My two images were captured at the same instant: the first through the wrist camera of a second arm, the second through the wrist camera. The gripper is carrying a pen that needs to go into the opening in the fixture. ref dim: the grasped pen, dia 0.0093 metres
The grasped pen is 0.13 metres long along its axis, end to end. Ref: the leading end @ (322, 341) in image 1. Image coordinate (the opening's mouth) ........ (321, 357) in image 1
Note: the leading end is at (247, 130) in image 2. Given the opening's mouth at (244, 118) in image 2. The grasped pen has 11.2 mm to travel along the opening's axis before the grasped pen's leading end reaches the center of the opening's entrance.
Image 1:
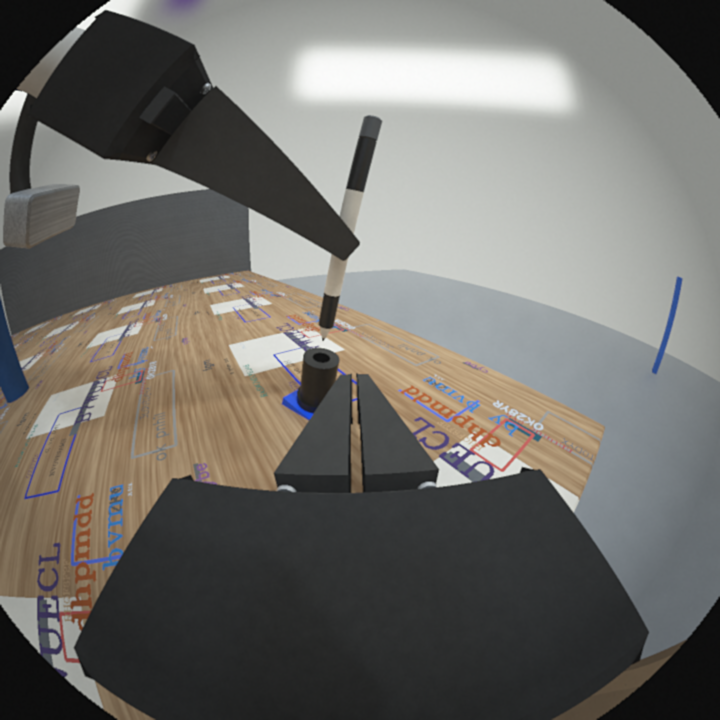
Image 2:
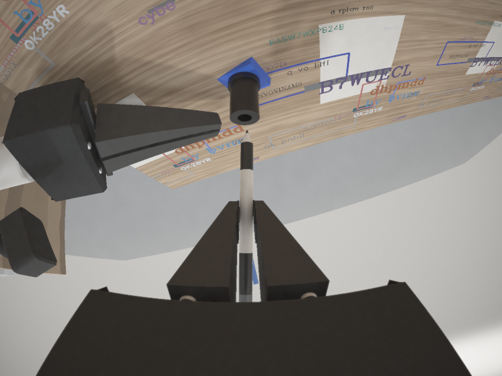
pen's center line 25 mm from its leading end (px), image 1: (329, 304)
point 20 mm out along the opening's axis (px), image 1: (325, 329)
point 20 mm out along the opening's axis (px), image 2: (245, 140)
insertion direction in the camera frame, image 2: [-0.03, -0.97, 0.24]
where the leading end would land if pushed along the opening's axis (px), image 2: (246, 117)
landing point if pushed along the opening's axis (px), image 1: (320, 356)
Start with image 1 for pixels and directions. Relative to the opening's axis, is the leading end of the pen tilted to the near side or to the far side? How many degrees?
1° to the far side
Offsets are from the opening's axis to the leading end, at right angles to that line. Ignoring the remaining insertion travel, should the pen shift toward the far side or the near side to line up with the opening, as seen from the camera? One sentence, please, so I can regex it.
It should shift toward the near side.
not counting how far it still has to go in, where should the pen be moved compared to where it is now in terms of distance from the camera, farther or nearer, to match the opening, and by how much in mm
nearer, 1.5 mm
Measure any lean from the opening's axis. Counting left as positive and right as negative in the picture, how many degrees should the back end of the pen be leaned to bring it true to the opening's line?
2°
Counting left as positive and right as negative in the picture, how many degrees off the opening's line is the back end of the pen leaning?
-2°
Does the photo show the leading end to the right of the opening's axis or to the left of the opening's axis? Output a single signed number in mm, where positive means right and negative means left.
-0.5
